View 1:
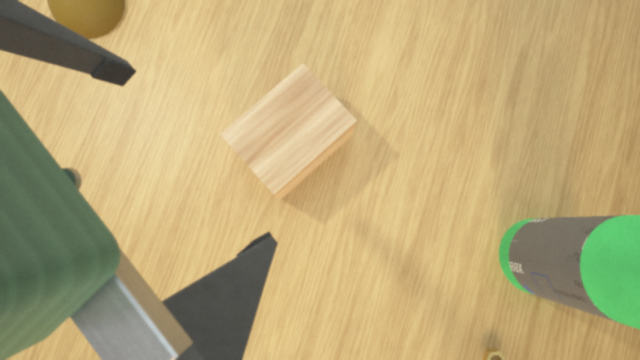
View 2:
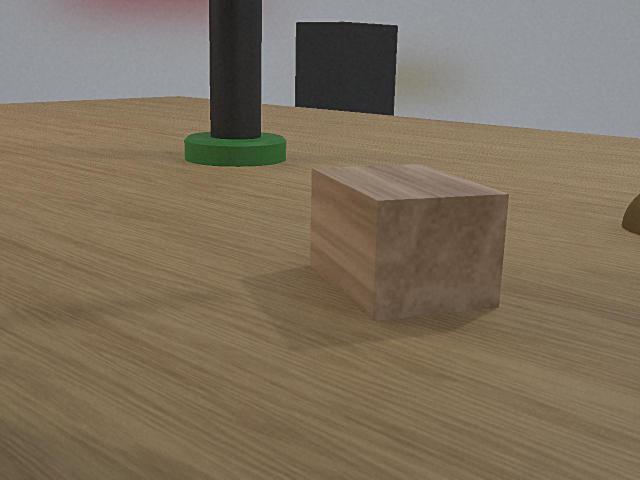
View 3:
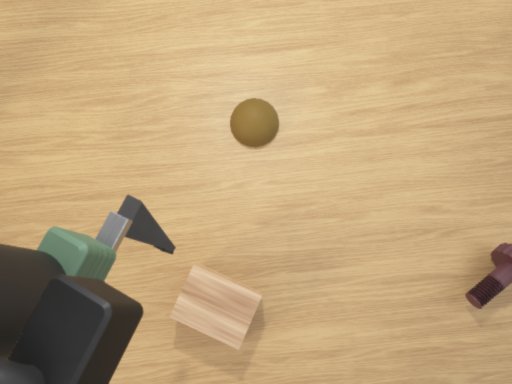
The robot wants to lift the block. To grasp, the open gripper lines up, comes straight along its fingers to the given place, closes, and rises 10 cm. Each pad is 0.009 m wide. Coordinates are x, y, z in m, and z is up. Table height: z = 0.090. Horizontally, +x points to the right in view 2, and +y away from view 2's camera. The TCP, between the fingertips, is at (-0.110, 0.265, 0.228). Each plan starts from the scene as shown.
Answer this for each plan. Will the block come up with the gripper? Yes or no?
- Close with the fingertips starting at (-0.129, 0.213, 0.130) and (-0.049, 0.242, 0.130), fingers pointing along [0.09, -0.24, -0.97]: Yes
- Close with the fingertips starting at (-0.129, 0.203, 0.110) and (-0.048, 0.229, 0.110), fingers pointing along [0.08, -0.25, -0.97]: Yes
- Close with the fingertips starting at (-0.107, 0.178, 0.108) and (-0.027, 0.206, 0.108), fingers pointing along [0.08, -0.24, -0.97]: Yes
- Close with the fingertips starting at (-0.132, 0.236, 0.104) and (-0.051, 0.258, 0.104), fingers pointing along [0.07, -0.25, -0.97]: Yes
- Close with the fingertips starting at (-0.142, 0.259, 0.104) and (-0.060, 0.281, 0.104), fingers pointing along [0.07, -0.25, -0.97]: No
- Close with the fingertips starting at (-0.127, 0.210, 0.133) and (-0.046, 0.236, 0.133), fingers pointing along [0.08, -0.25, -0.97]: Yes
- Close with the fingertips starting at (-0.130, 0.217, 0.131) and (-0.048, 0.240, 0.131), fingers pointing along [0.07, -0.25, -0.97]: Yes
